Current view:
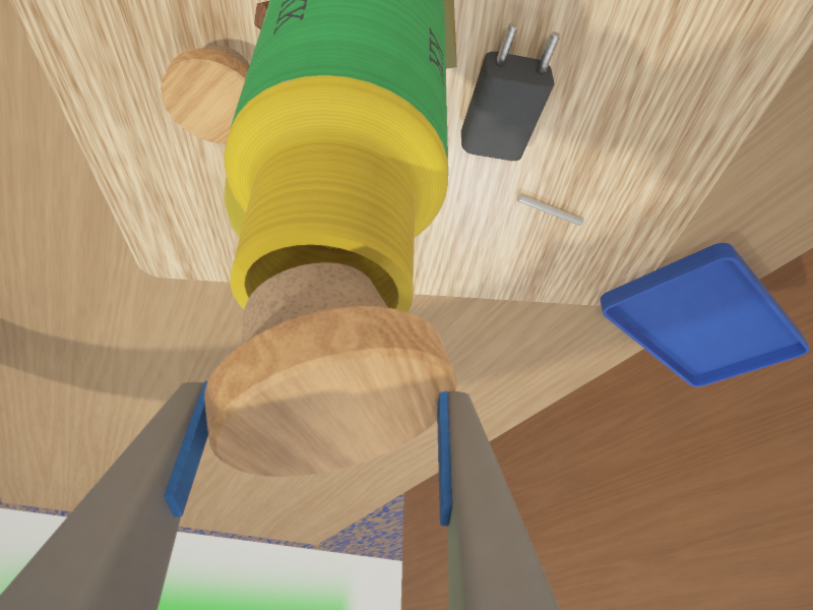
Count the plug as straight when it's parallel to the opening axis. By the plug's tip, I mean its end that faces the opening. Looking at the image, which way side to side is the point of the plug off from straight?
Left

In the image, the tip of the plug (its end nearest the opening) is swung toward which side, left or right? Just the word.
left

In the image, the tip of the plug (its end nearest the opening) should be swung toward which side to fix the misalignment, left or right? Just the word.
right

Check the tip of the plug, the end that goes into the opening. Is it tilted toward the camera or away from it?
Away from it

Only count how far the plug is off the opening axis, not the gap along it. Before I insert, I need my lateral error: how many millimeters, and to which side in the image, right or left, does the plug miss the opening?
1.9 mm, left

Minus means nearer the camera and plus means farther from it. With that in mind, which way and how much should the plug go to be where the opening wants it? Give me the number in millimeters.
+1.3 mm

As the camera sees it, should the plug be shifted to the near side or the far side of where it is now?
the far side

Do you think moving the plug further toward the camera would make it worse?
Yes
